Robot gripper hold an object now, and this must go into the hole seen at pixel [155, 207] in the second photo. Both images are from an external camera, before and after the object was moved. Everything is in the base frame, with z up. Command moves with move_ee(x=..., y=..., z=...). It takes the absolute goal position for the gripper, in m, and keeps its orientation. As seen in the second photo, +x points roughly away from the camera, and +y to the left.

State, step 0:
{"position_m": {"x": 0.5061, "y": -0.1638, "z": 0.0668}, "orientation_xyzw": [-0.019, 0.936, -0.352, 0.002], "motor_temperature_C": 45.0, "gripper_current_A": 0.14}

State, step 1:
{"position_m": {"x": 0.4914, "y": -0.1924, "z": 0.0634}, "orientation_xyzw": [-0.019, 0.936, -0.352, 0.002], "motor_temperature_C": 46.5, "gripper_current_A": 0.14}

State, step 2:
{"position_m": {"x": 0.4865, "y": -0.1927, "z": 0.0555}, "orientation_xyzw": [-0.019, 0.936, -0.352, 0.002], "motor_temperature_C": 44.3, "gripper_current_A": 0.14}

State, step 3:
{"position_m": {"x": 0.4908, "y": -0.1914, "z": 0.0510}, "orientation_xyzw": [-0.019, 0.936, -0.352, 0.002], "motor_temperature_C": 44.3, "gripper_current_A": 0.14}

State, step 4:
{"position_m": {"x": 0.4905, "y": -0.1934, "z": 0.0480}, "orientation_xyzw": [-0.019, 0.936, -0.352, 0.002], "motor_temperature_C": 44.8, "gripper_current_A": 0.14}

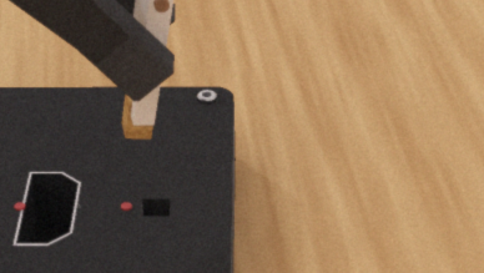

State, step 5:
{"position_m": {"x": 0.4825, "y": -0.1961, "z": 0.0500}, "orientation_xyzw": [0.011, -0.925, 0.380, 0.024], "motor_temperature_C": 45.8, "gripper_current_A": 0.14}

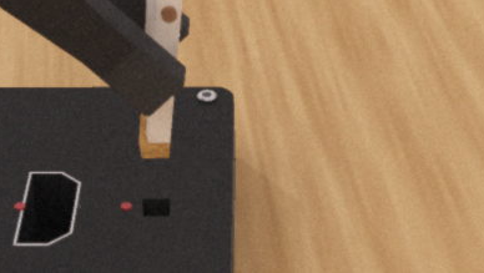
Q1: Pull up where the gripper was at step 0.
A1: {"x": 0.5061, "y": -0.1638, "z": 0.0668}
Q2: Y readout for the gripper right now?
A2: -0.1961
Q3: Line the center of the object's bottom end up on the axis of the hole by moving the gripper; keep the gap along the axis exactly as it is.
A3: move_ee(x=0.4903, y=-0.1952, z=0.0500)
